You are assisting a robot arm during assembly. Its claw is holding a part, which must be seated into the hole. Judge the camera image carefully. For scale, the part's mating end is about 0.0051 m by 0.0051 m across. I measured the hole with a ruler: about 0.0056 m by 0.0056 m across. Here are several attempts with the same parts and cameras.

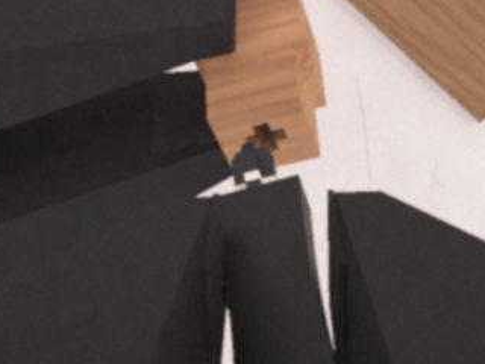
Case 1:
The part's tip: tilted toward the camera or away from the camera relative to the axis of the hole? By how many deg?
1° away
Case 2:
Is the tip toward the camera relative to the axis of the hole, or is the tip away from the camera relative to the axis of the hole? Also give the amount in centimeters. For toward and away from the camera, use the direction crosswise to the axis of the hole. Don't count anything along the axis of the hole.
0.56 cm toward
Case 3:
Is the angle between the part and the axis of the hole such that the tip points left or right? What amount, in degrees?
5° left
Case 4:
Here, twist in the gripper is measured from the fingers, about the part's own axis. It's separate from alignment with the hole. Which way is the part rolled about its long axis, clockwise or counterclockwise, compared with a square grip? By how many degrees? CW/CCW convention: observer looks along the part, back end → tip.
12° counterclockwise
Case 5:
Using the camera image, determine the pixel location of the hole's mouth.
[265, 138]
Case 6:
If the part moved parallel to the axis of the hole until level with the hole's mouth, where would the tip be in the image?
[248, 109]
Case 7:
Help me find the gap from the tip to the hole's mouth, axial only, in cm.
0.75

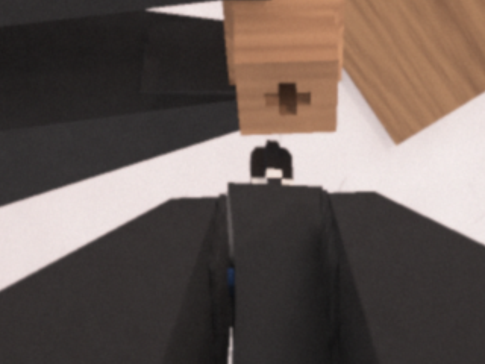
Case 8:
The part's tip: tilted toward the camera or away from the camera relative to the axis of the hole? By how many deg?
0°
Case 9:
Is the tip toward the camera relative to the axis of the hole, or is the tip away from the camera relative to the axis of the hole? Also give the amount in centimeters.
0.48 cm away
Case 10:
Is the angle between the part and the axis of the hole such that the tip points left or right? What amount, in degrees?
0°
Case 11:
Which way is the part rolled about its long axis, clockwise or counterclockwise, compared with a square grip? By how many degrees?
8° clockwise
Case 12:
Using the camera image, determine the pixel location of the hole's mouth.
[287, 99]
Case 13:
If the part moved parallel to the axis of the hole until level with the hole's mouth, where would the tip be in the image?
[269, 127]
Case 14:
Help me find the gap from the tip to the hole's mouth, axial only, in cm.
0.38

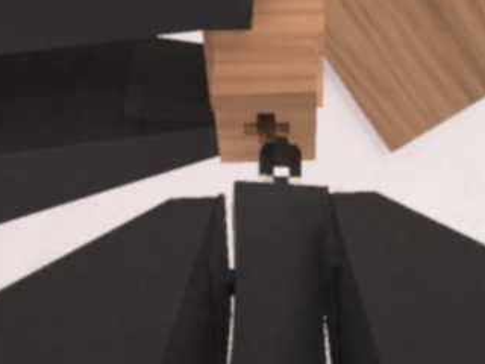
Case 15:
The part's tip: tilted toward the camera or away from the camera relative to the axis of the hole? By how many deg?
2° toward
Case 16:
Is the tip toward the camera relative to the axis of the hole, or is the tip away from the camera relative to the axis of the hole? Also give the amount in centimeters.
0.13 cm away
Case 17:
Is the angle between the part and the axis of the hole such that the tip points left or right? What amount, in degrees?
2° right
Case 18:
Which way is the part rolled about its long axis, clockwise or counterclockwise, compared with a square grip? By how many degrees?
6° clockwise
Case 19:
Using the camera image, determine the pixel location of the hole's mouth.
[266, 129]
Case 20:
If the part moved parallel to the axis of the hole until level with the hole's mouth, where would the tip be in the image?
[280, 136]
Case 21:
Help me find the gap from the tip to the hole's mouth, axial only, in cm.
0.17
